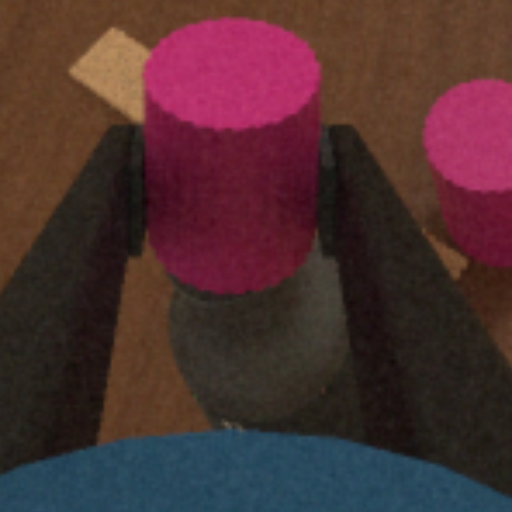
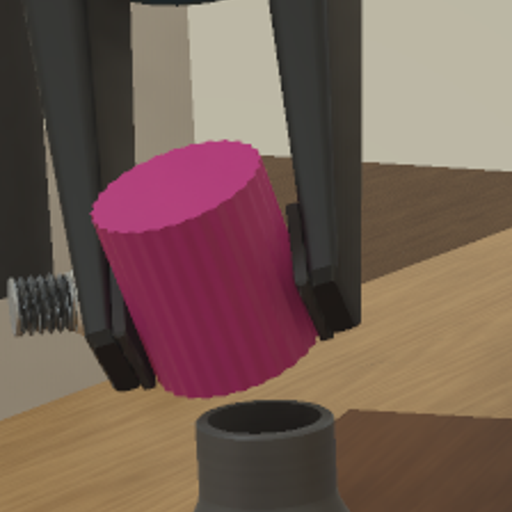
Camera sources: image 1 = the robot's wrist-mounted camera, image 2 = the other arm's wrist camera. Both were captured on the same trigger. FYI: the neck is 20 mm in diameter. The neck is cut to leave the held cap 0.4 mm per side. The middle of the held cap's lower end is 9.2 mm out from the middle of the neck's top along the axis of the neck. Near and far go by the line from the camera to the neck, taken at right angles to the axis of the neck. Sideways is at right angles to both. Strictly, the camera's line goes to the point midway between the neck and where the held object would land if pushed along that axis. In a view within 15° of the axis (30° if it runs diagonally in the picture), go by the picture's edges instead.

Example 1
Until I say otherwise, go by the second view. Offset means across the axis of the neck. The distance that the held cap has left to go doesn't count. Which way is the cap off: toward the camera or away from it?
Away from the camera, 4.0 mm.
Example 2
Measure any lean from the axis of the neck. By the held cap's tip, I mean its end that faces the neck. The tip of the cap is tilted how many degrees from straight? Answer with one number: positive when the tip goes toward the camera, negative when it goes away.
-15°
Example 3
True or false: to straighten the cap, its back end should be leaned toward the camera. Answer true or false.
false
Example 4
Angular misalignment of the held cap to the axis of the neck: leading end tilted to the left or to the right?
Right
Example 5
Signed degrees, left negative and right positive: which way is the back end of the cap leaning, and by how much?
-16°
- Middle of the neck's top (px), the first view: (223, 239)
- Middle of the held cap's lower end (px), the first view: (231, 225)
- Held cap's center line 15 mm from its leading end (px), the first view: (231, 141)
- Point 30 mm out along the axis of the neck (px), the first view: (169, 125)
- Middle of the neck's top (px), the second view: (264, 417)
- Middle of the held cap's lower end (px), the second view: (238, 349)
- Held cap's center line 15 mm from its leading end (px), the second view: (204, 260)
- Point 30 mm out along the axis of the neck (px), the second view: (254, 210)
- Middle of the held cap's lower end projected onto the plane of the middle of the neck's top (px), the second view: (241, 411)
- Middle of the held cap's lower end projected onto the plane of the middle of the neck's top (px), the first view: (247, 258)
